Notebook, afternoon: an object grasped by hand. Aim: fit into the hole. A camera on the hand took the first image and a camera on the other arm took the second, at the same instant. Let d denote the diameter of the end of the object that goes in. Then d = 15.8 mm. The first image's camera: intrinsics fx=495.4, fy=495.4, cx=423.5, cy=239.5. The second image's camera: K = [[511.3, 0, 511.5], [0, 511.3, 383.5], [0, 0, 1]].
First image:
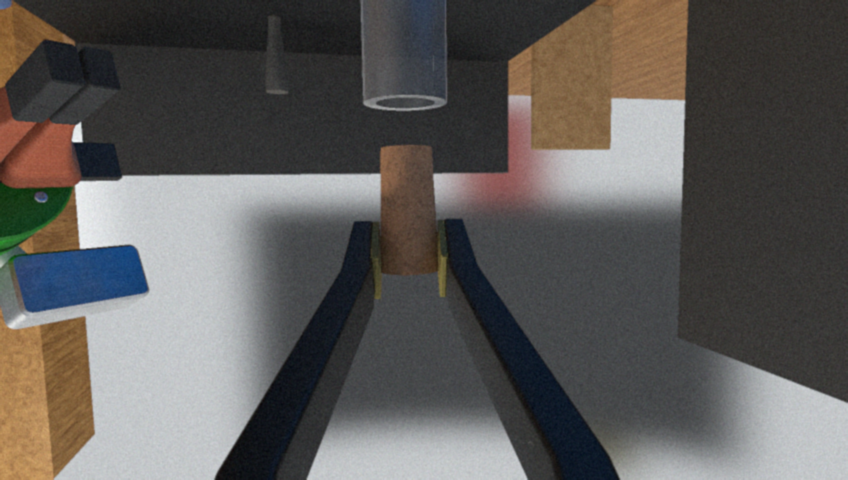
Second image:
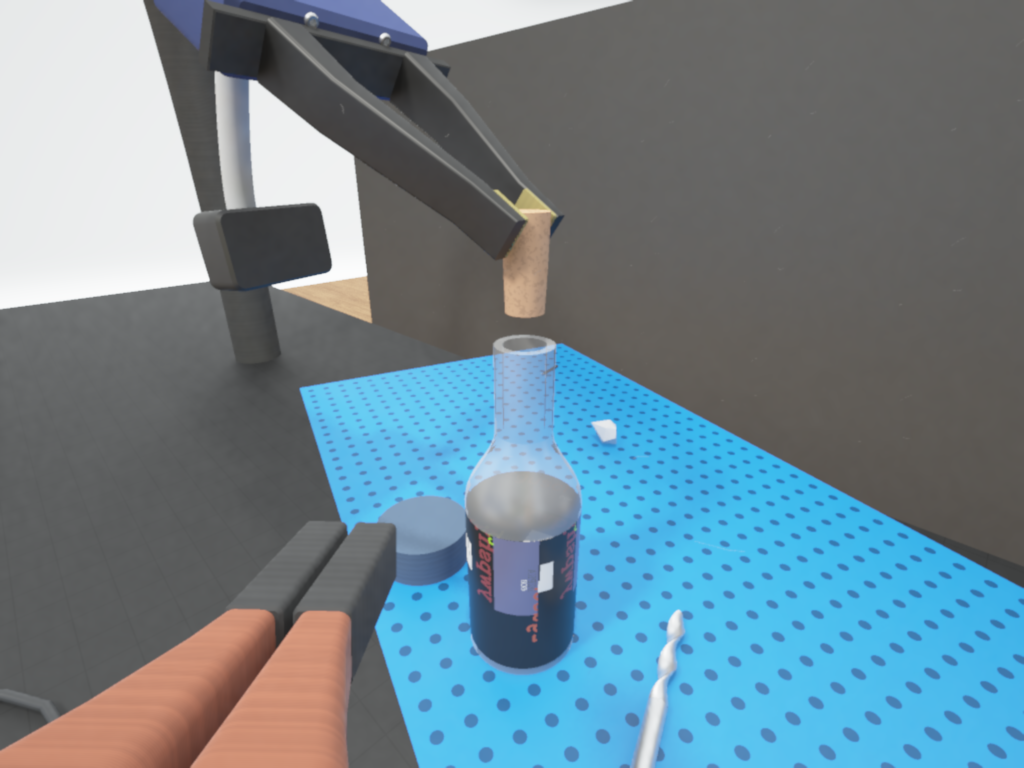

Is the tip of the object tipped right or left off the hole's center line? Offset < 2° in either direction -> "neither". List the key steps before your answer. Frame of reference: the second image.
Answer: Tip at (524, 312)
30 mm back along its center line: (526, 226)
If it were straight, that would be at (525, 226)
The difference has a component of 0.4 px right
At about 2.93 px/mm, that's 0.4 / 2.93 = 0.1 mm
Its rear end leans asin(0.1 / 30) = 0° that way
Answer: neither
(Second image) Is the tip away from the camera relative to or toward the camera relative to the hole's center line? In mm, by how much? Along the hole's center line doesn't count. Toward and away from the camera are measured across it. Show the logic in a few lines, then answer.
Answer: The second image: tip at (524, 312), hole at (524, 344)
The first image: tip at (406, 147), hole at (405, 103)
Let g be the gap along the axis, d the offset away from the second image's camera, and s the offset to the right in the second image
s ≈ 0.0 mm
In the second image it looks 11.7 mm out along the axis: 0.95 g + 0.32 d = 11.7
In the first image it looks 0.0 mm across the axis (right is positive): 0.84 d + 0.54 s = 0.0
Solving: g = 12.3 mm, d = 0.0 mm
Answer: 0.0 mm
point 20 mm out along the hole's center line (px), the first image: (406, 175)
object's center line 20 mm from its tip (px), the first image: (408, 218)
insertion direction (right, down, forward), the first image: [-0.02, -1.00, -0.09]
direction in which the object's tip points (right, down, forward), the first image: [-0.03, -1.00, -0.09]
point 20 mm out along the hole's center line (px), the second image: (525, 291)
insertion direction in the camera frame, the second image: [0.00, 0.92, 0.39]
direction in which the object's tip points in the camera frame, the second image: [0.00, 0.92, 0.38]
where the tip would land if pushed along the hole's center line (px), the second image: (524, 344)
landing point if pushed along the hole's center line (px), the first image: (405, 103)
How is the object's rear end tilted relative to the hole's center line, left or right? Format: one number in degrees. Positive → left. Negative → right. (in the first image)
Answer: -1
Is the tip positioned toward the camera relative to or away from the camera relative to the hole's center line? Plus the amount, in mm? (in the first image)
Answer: 0.0 mm
